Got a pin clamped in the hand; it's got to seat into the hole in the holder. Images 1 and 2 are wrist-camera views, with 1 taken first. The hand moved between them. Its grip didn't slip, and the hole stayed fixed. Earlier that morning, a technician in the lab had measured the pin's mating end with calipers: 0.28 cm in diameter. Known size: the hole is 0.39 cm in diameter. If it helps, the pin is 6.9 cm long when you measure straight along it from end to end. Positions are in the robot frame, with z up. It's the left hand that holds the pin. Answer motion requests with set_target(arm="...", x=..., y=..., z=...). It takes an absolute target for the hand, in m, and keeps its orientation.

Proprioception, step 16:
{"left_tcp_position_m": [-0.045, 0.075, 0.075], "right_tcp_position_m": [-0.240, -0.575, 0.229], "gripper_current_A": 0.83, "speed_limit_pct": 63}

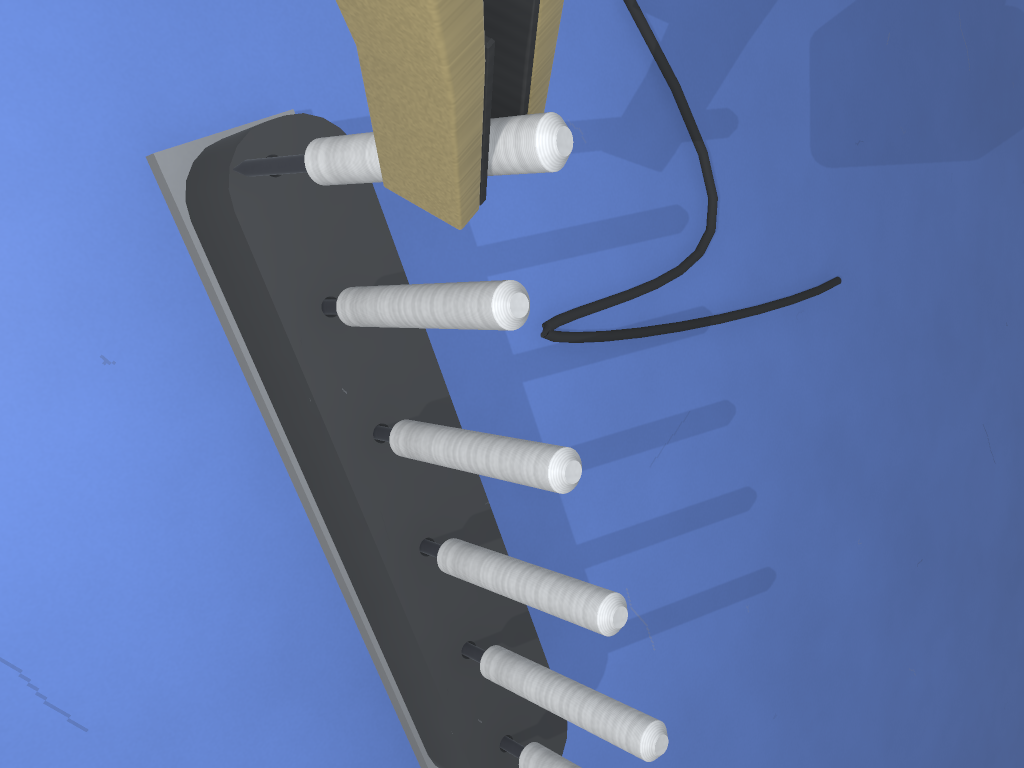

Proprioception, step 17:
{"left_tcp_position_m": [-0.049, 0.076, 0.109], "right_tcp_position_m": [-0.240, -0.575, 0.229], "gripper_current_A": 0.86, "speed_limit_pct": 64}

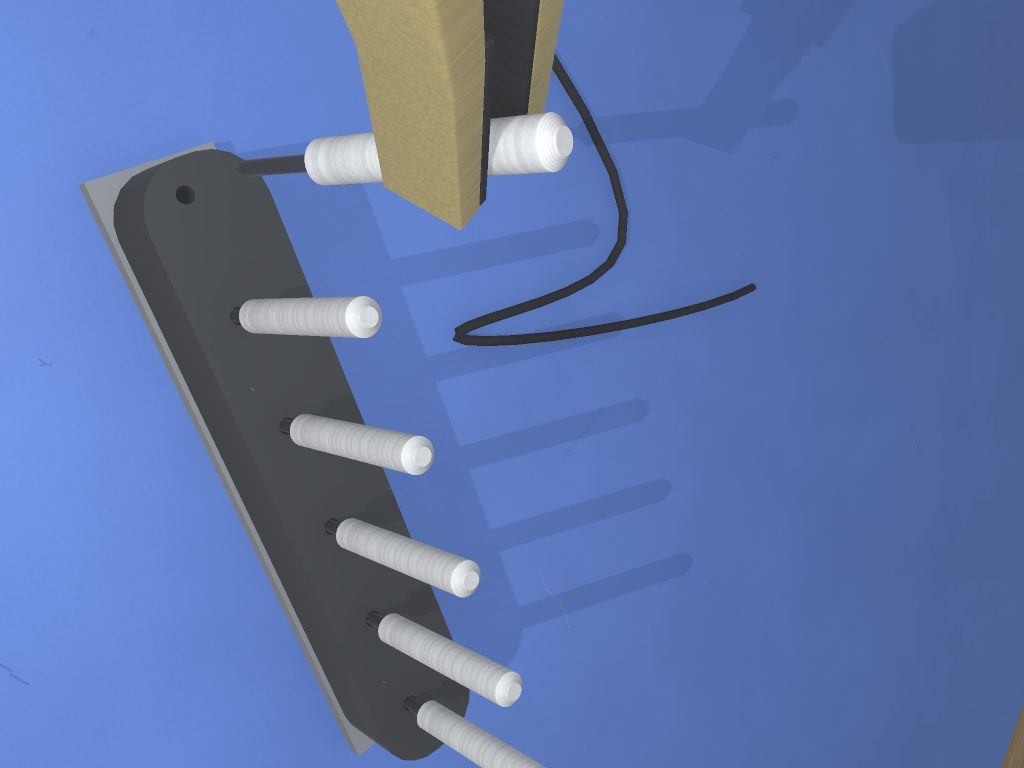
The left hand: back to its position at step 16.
set_target(arm="left", x=-0.045, y=0.075, z=0.075)
